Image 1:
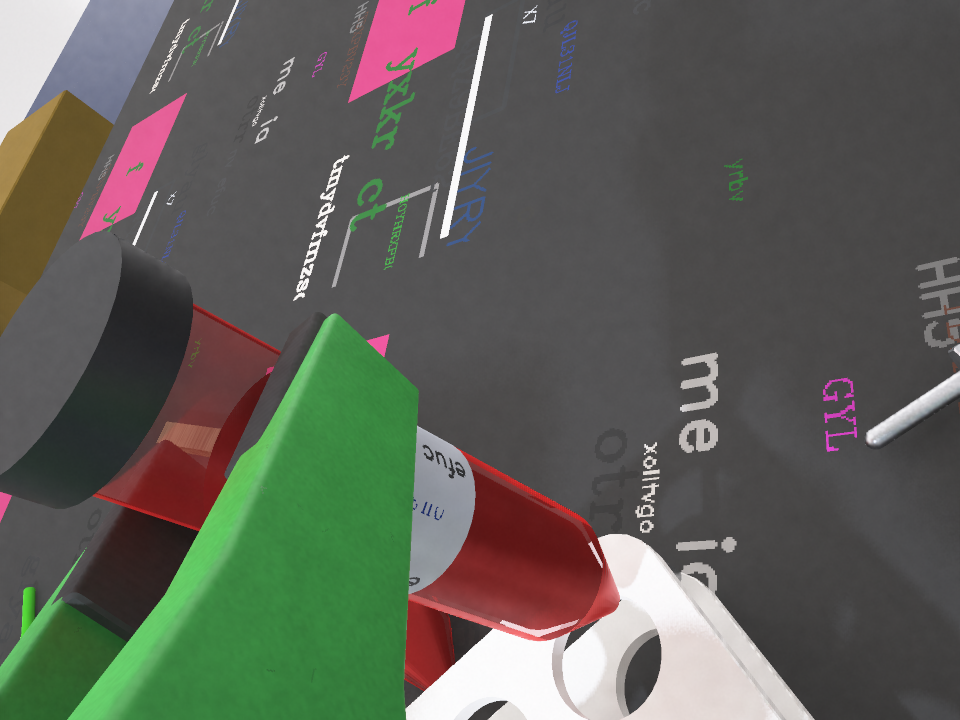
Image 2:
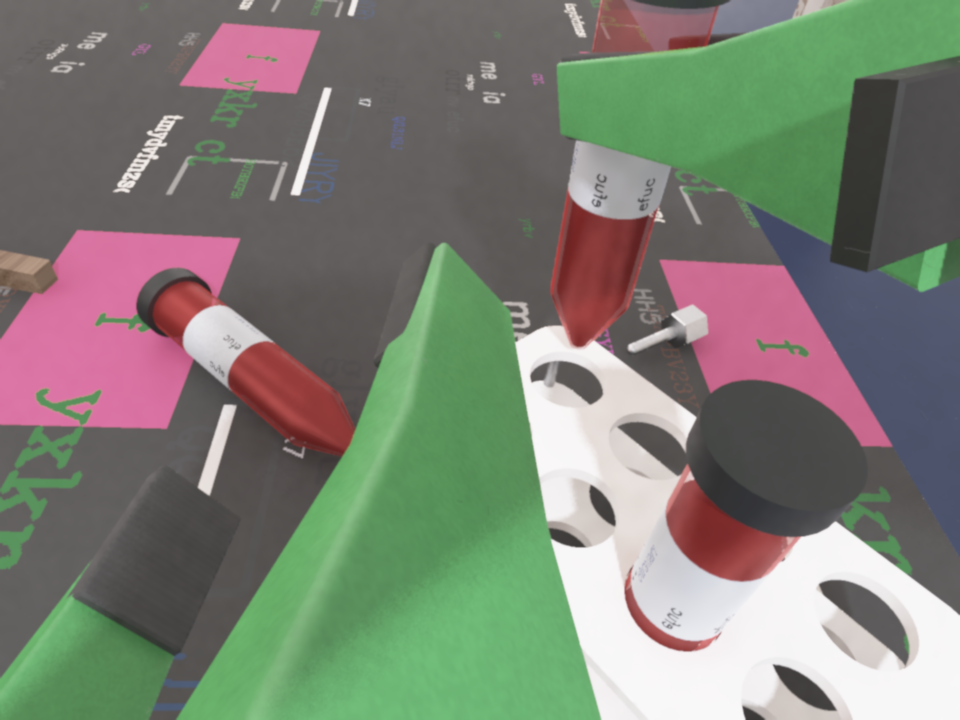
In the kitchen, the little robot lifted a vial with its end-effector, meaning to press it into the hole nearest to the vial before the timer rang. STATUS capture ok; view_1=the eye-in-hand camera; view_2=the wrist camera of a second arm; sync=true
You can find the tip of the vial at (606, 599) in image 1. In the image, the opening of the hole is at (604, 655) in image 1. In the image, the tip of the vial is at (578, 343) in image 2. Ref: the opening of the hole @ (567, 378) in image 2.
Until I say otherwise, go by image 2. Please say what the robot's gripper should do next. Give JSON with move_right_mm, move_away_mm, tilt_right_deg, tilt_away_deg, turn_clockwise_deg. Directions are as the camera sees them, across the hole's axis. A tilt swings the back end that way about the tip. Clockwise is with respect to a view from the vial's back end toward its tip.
{"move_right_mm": -0.4, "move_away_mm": -11.6, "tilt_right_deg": 1, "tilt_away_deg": 3, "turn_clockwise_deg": 0}
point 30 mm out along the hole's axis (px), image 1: (534, 624)
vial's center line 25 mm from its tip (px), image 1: (545, 572)
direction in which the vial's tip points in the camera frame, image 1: [0.61, 0.41, 0.67]
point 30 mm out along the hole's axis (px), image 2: (584, 318)
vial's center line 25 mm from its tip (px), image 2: (590, 293)
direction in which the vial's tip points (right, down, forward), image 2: [-0.05, 0.68, 0.73]
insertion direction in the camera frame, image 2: [-0.09, 0.71, 0.70]
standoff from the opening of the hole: 8 mm
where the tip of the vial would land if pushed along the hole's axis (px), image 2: (574, 358)
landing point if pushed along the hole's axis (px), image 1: (622, 608)
